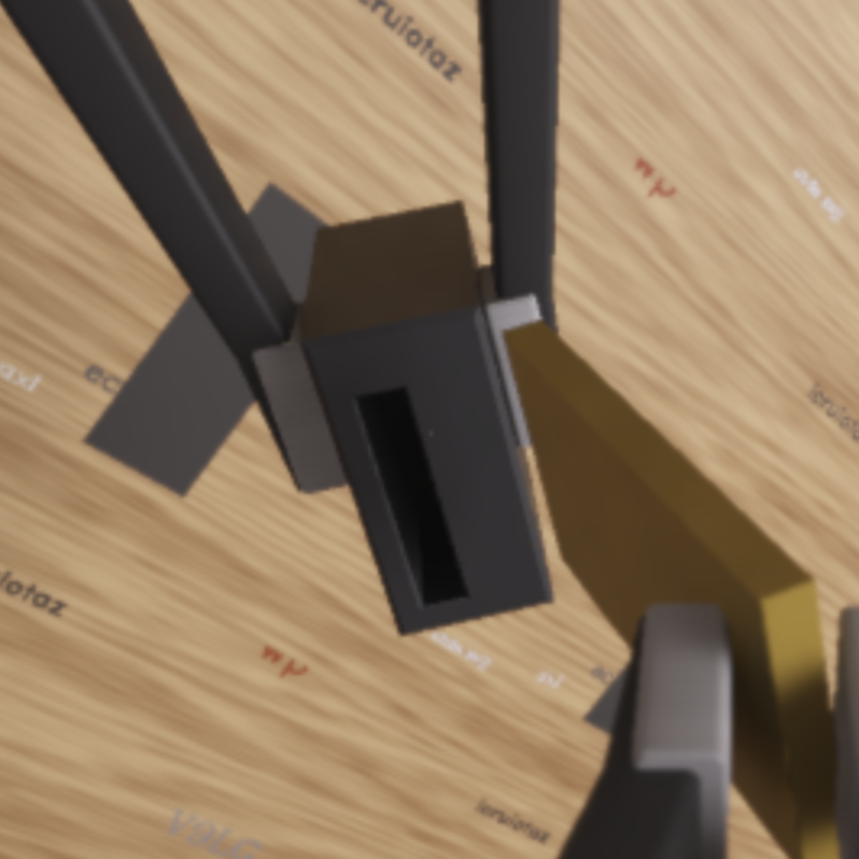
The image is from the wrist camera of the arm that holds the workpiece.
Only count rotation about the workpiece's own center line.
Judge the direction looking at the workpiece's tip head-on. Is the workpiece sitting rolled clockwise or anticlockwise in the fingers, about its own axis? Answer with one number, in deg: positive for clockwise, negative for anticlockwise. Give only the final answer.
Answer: 10
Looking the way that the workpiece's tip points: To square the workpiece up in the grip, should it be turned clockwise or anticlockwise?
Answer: clockwise
